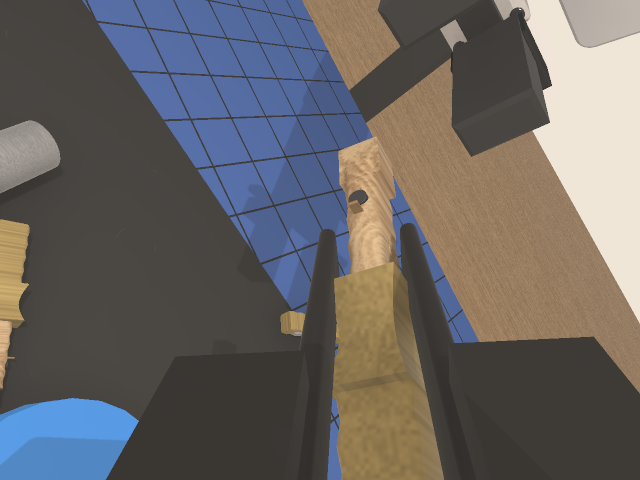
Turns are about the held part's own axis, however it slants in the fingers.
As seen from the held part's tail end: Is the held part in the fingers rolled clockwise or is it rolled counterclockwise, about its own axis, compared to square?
Counterclockwise

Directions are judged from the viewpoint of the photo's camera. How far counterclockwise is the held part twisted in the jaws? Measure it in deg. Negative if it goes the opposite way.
20

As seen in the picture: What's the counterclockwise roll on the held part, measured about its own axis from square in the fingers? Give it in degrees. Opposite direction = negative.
20
